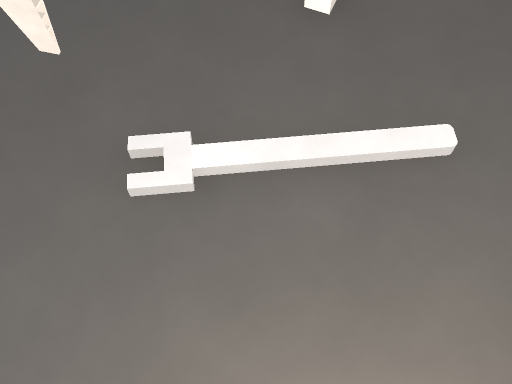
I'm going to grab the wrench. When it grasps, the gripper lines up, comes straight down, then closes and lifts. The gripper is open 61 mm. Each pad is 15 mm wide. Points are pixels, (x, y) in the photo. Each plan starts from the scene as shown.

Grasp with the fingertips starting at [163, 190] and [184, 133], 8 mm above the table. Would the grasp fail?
Yes.

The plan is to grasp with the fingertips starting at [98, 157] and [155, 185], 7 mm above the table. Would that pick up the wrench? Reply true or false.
false
